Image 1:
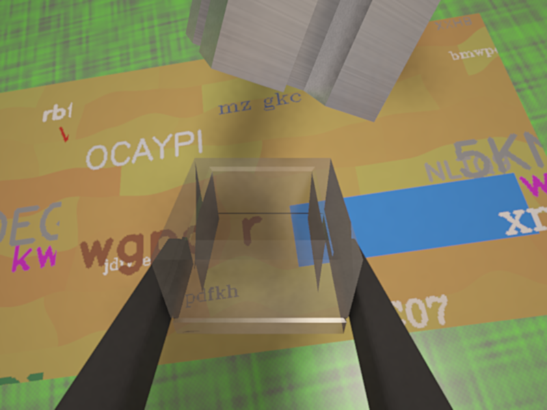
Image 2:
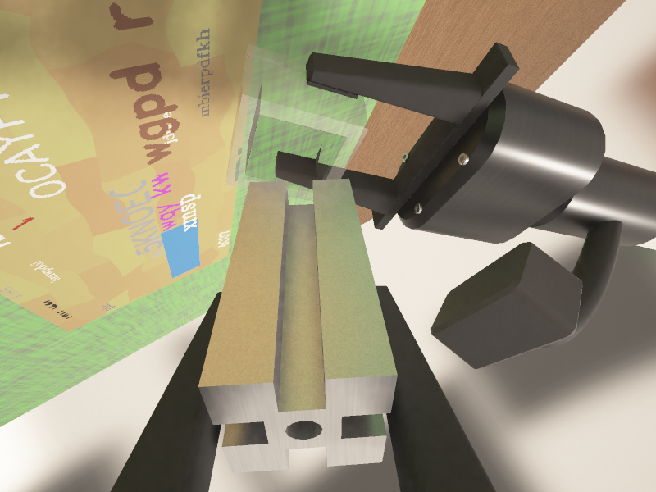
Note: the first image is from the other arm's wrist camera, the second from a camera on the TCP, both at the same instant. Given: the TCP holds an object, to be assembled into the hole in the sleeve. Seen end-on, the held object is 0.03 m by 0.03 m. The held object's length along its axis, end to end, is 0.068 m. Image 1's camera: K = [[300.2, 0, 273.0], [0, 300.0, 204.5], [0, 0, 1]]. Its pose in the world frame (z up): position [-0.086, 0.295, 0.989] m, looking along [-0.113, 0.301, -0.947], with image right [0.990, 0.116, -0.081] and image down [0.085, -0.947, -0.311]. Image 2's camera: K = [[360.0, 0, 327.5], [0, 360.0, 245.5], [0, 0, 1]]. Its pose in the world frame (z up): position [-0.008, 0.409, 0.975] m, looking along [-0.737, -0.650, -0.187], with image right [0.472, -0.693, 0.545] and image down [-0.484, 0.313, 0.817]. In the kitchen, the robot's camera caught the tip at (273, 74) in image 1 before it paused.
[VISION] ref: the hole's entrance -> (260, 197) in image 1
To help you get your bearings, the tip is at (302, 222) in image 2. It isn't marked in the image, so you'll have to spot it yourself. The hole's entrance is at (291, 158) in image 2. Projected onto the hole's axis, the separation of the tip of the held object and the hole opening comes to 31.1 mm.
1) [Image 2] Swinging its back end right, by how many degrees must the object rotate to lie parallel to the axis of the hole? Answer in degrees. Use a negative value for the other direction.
+1

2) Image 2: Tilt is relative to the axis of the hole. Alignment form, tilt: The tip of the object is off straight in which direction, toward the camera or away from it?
The tip is off straight by 22° away from the camera.

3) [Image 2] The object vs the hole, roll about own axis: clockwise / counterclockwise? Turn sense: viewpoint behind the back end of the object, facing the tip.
counterclockwise

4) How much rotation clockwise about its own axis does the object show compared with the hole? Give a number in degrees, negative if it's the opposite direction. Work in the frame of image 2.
-20

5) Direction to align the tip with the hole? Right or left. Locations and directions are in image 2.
left

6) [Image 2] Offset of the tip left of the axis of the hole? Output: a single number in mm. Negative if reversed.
-3.6

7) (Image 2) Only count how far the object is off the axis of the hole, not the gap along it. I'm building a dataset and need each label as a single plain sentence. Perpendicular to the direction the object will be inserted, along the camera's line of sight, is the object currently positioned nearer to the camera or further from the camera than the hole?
It is positioned nearer to the camera.

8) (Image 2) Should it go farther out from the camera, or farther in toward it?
Farther out from the camera, 2.5 mm.

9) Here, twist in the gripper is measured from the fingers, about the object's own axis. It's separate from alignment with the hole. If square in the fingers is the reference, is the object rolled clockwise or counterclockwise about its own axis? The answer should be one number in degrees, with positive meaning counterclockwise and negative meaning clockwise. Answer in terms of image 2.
0

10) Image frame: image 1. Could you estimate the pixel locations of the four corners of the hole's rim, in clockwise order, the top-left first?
(211, 168), (312, 168), (326, 237), (189, 237)

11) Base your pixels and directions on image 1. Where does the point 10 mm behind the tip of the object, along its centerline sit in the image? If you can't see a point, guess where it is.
(292, 17)

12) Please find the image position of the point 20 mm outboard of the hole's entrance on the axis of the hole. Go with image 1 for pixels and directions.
(257, 124)

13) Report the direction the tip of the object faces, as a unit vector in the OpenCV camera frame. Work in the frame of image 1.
[-0.35, 0.81, 0.47]

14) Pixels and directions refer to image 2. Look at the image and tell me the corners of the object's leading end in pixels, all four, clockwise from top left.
(249, 182), (349, 178), (347, 256), (261, 260)

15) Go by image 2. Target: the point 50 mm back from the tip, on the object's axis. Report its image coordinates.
(303, 347)

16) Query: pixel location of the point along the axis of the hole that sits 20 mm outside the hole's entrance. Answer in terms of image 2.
(291, 200)

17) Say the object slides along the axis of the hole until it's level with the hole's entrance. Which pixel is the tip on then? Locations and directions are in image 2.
(301, 154)

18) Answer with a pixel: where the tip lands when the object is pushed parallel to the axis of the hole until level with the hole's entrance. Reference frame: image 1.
(273, 203)

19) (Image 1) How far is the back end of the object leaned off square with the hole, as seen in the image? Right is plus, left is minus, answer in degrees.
21°

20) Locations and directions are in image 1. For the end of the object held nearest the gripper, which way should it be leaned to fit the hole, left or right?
left
